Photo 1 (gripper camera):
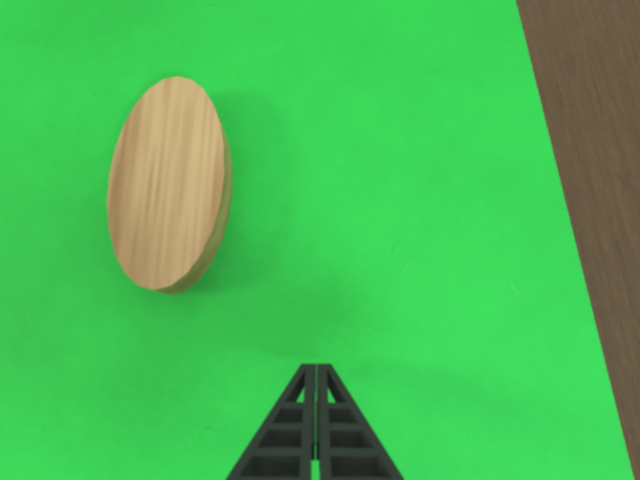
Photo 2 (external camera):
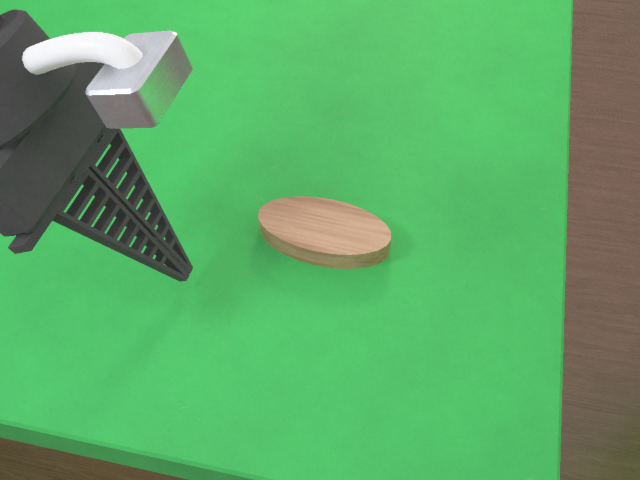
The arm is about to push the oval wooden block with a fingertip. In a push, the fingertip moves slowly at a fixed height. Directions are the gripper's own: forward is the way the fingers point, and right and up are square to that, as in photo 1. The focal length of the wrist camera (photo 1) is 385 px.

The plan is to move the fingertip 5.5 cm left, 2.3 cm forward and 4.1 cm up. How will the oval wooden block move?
It slides, and turns clockwise by about 10° (seen from above).
